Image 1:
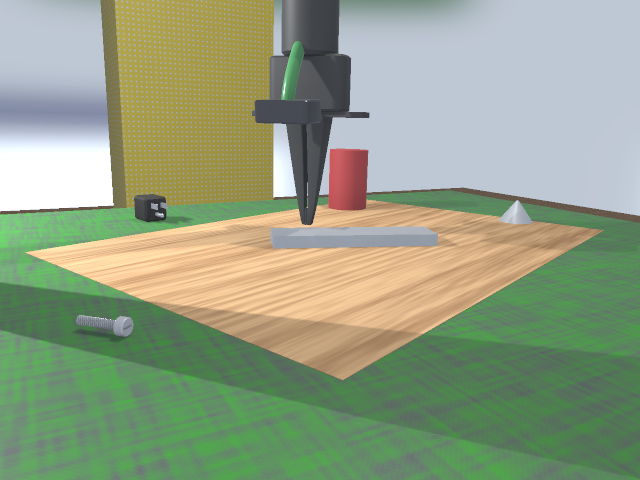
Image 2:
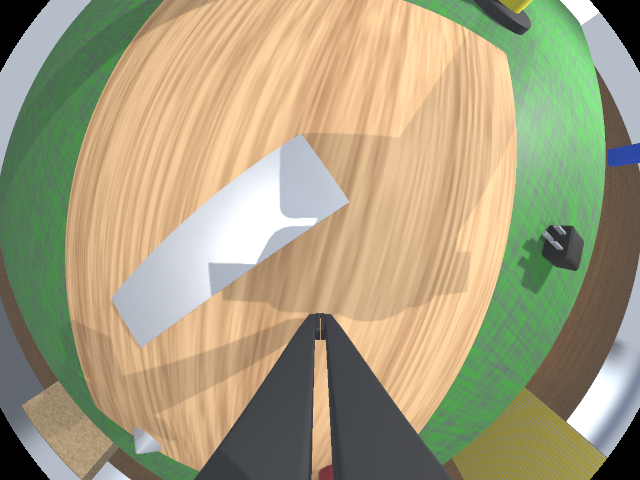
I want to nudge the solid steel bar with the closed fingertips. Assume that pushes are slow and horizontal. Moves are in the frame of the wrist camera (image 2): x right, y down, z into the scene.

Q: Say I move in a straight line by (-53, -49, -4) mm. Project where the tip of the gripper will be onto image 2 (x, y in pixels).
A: (221, 226)

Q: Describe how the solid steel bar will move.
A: It slides, and turns counterclockwise by about 20° (seen from above).
